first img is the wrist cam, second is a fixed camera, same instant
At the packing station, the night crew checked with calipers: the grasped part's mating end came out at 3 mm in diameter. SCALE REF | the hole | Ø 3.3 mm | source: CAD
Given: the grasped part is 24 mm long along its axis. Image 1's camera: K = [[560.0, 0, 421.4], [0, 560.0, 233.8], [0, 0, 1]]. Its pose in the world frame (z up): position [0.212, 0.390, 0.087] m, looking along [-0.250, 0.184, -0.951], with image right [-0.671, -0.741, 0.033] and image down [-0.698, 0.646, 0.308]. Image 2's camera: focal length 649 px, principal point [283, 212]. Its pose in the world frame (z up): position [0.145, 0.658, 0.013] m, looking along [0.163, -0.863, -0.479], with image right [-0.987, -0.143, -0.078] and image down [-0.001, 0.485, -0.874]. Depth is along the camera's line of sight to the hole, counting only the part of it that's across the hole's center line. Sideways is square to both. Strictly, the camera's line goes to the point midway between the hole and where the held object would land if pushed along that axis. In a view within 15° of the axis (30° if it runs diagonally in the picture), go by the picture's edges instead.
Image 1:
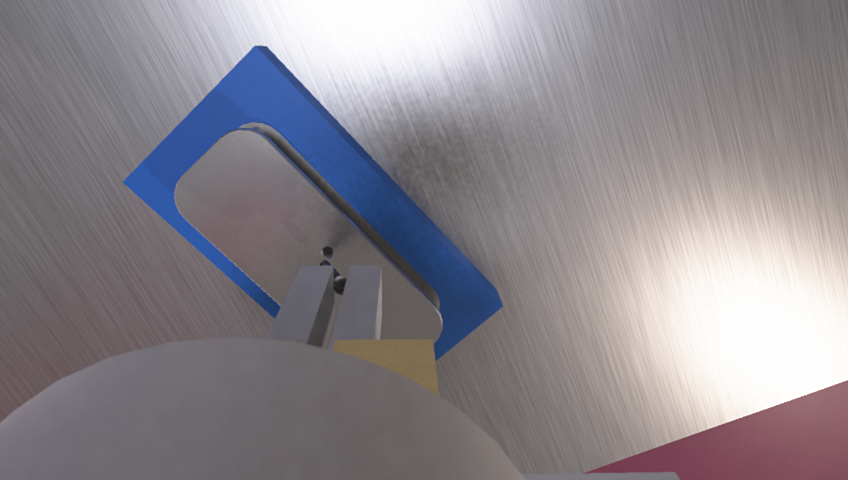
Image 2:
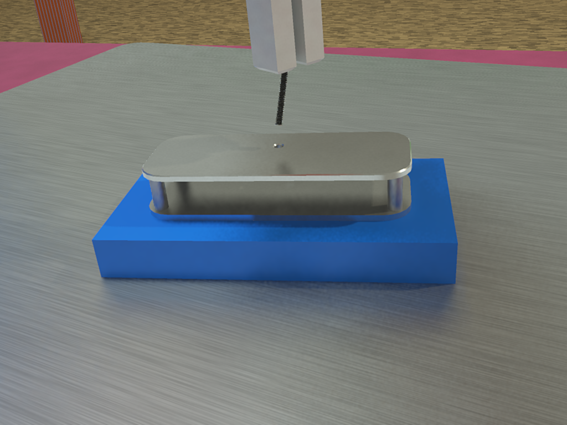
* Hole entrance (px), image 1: [327, 252]
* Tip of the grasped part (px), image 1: [324, 264]
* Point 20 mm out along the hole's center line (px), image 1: [318, 276]
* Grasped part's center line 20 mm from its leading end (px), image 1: [339, 282]
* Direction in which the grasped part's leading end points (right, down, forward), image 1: [-0.36, -0.19, 0.91]
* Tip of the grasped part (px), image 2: [278, 125]
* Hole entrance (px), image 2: [278, 145]
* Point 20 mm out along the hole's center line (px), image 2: [273, 91]
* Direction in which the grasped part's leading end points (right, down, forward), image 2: [-0.12, 0.97, 0.20]
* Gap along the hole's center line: 8.0 mm
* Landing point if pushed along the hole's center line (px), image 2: [280, 146]
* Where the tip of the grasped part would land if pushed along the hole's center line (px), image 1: [328, 255]
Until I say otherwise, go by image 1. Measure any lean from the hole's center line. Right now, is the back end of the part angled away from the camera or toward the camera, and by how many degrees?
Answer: Toward the camera, 13 degrees
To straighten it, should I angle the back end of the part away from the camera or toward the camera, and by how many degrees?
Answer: Away from the camera, 13 degrees
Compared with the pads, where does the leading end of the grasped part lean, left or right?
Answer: Left
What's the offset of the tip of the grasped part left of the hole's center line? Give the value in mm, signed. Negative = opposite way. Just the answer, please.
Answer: -0.4
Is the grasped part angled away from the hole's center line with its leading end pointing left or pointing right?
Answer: Left
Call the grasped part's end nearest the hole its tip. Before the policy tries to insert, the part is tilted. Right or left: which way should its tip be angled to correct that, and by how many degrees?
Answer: Right, 16 degrees
